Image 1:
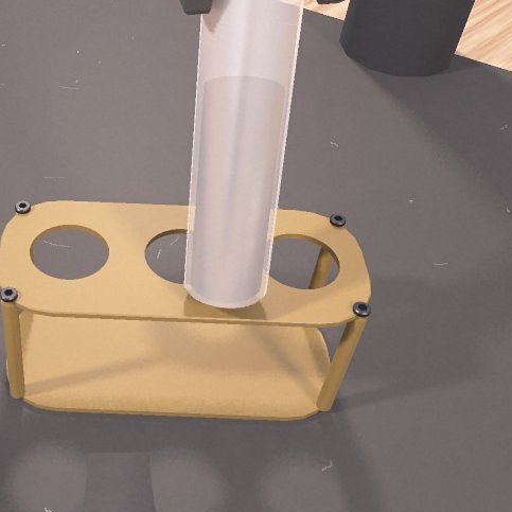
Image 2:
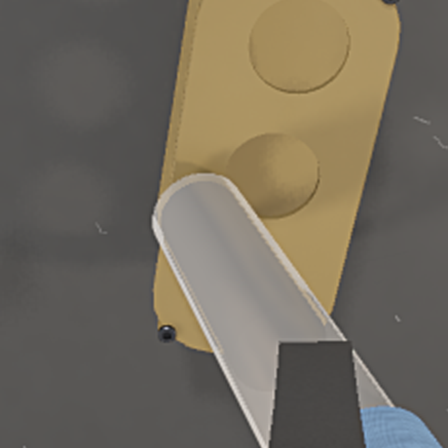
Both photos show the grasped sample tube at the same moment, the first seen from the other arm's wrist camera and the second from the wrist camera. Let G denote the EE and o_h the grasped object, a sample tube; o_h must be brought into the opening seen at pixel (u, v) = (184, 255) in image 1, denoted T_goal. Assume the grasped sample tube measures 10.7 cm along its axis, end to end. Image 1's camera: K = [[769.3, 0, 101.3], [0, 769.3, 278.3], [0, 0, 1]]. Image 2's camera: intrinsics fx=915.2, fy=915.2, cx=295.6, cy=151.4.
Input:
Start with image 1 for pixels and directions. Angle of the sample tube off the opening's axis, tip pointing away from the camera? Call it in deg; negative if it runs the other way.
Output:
-14
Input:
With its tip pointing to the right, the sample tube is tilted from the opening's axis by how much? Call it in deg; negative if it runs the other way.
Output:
4
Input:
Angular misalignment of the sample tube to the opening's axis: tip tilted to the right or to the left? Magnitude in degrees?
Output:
4° right
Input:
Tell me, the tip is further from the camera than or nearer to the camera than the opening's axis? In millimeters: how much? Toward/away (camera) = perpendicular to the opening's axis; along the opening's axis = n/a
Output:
16 mm nearer
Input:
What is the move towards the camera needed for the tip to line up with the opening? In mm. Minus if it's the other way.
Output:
-16
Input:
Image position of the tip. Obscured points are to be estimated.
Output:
(224, 288)
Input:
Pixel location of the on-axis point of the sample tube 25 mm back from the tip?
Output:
(232, 210)
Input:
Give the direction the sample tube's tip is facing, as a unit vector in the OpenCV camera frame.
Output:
[0.00, 0.86, 0.51]
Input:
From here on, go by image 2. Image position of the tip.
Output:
(197, 213)
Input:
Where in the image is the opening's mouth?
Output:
(272, 177)
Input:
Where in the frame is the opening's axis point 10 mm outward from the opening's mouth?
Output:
(276, 194)
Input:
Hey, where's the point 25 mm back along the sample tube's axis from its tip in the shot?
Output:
(227, 263)
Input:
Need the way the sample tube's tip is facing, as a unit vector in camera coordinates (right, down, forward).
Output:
[-0.37, -0.40, 0.84]
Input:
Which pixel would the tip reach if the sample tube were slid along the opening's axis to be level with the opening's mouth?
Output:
(197, 204)
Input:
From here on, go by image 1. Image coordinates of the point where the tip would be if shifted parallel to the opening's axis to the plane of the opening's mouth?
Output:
(222, 299)
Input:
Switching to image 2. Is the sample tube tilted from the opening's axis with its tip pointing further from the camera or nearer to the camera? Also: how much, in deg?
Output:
2° nearer
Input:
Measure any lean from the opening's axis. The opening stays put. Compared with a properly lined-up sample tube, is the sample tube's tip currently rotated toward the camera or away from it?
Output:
The tip is rotated 2° toward the camera.
